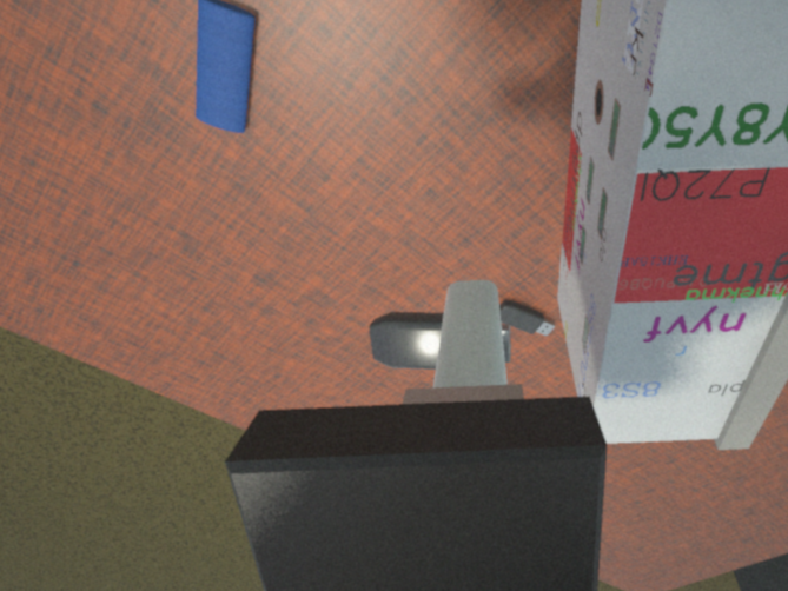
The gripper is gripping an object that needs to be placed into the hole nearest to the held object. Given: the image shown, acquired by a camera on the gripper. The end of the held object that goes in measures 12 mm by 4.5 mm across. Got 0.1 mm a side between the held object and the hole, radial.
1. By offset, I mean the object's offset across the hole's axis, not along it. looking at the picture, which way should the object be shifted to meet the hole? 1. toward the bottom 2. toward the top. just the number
2
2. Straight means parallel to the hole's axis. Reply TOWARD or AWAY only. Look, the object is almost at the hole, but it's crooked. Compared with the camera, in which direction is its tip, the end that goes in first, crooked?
TOWARD
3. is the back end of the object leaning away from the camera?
yes
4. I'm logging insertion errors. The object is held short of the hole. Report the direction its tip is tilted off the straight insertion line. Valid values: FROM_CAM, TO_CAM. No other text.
TO_CAM
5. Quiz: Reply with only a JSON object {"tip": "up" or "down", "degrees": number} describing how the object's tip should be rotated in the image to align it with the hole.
{"tip": "up", "degrees": 4}
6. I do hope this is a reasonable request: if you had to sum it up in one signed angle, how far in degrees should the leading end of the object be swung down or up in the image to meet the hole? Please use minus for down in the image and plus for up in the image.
+4°
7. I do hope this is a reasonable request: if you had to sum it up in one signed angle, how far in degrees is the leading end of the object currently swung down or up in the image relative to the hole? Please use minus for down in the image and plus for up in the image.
-4°
